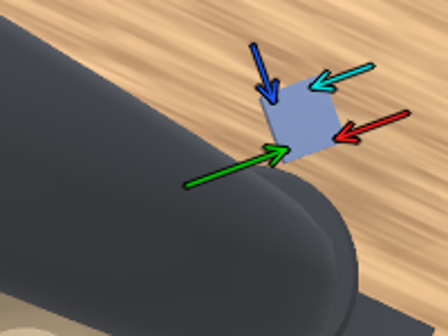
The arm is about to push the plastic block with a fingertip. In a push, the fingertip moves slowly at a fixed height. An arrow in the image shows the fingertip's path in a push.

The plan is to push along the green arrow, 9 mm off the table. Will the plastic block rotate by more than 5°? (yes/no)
yes
